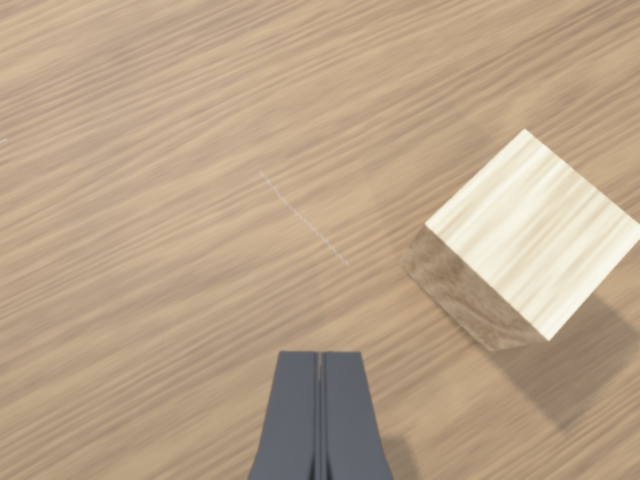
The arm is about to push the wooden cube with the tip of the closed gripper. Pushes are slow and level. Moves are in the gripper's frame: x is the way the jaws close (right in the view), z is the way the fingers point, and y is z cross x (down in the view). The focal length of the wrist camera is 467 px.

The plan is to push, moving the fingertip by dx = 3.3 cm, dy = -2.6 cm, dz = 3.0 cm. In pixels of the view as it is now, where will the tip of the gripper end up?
(455, 204)

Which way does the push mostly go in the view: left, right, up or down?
up

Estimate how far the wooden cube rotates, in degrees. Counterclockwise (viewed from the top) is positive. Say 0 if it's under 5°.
-38

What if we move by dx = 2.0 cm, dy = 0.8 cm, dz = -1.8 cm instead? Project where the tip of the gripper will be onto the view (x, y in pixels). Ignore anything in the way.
(422, 475)
